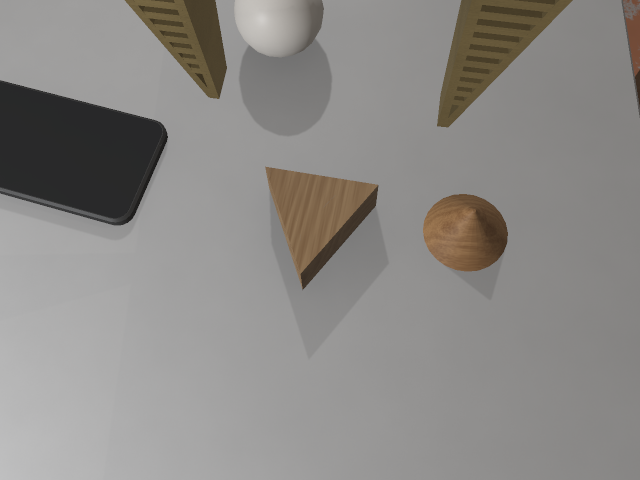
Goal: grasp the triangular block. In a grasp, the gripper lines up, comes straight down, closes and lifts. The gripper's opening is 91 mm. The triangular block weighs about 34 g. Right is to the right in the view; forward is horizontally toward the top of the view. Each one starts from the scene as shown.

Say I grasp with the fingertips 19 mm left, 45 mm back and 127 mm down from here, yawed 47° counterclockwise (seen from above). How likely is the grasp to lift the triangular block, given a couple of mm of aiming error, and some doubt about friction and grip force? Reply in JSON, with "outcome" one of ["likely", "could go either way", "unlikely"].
{"outcome": "unlikely"}

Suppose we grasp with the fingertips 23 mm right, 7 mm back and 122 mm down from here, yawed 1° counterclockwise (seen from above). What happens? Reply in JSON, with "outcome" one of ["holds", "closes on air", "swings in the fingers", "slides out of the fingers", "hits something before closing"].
{"outcome": "hits something before closing"}

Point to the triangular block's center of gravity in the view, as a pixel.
(315, 217)

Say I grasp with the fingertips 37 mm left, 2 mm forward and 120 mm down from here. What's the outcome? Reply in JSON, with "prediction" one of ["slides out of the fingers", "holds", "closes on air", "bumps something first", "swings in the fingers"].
{"prediction": "bumps something first"}

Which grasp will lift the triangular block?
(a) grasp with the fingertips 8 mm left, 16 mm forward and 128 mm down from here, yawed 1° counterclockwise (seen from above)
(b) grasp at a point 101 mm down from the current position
(a)
